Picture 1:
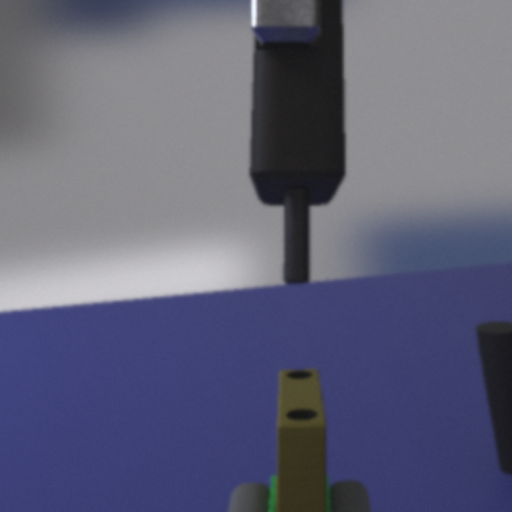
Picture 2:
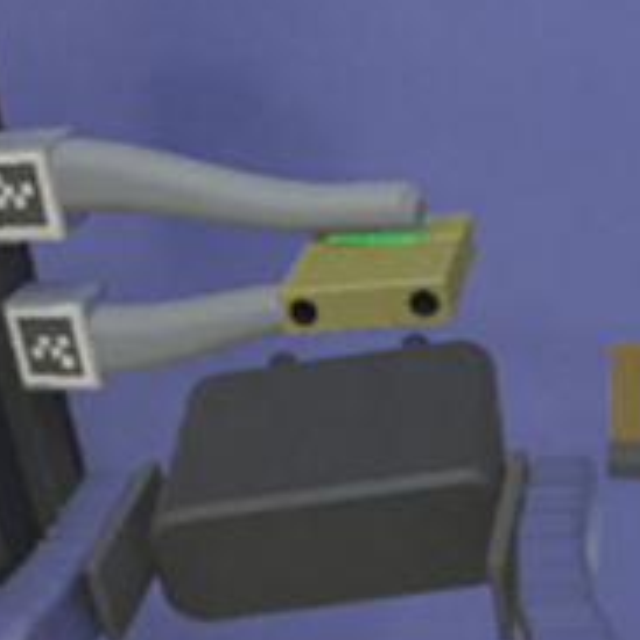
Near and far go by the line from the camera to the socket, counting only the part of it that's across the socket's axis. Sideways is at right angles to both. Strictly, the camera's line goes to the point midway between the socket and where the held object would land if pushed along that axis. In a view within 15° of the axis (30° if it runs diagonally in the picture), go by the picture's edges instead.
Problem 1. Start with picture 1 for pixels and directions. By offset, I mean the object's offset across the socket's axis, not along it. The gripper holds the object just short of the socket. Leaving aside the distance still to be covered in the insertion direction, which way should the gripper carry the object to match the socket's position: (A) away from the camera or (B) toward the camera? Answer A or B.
B
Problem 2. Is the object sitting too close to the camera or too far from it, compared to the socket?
Too far
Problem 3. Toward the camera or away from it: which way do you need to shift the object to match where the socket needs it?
Toward
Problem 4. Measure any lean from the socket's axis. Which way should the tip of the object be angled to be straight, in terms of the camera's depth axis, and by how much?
Away from the camera, 10°
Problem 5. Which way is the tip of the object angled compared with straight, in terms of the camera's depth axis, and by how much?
Toward the camera, 10°
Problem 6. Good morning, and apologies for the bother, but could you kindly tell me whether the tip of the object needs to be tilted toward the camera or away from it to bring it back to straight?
Away
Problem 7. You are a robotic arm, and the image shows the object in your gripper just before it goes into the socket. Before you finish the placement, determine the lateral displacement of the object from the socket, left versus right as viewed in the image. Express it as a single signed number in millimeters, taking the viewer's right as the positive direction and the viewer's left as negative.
-0.9 mm
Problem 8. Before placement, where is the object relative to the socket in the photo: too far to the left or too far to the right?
It's too far to the left.
